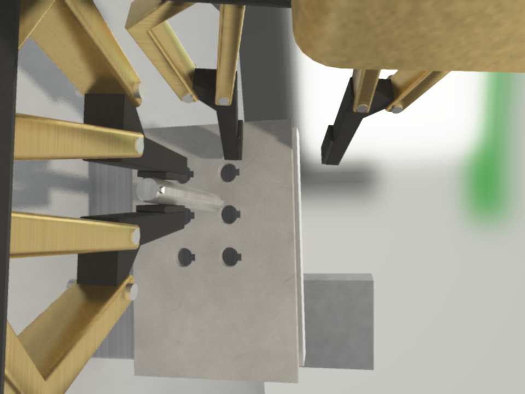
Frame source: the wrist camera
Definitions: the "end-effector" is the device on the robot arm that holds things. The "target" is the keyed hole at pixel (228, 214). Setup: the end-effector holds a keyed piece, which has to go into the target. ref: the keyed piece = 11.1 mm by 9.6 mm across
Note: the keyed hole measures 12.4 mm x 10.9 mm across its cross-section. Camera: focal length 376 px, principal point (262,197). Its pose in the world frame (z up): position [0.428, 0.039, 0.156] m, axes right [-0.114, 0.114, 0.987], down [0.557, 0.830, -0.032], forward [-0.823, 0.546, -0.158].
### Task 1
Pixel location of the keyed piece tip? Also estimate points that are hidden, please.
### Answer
(213,202)
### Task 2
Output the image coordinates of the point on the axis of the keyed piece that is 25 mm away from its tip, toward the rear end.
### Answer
(195,199)
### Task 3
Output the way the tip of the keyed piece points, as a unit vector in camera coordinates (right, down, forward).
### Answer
[0.21, 0.08, 0.97]
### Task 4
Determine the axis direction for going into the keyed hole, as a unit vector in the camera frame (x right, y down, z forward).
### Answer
[0.16, 0.04, 0.99]
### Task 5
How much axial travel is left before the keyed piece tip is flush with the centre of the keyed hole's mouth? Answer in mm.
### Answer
Can't tell exactly from nearly end-on: about 5 to 27 mm. A look from the side would help.
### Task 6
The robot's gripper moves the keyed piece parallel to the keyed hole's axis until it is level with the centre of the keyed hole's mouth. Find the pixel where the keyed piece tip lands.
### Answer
(217,203)
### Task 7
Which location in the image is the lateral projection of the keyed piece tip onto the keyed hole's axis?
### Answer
(223,214)
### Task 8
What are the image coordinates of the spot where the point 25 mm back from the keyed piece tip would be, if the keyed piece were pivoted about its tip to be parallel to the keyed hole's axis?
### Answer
(198,201)
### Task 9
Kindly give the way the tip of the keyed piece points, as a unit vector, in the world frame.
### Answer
[-0.78, 0.63, 0.05]
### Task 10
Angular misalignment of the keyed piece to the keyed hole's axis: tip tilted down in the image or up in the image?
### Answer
down
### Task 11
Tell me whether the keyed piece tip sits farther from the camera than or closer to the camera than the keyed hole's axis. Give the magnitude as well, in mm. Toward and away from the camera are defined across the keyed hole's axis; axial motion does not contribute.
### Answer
6.2 mm farther
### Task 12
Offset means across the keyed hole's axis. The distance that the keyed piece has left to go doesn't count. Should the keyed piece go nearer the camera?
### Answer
Yes
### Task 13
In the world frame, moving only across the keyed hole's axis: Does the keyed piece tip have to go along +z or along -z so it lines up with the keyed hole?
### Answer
+z
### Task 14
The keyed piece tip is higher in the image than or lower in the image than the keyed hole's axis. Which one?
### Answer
higher
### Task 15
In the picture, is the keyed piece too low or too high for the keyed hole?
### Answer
It's too high in the picture.
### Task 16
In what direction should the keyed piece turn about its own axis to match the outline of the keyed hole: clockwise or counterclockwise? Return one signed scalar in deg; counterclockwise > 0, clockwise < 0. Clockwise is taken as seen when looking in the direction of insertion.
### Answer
4
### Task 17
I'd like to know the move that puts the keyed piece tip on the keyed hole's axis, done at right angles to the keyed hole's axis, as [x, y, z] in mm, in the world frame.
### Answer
[3.9, 5.3, 5.8]
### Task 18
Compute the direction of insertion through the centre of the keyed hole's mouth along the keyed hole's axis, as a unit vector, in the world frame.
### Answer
[-0.81, 0.59, 0.00]
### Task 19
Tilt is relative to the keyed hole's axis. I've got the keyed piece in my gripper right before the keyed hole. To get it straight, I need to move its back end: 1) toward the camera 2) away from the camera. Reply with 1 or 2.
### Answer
1
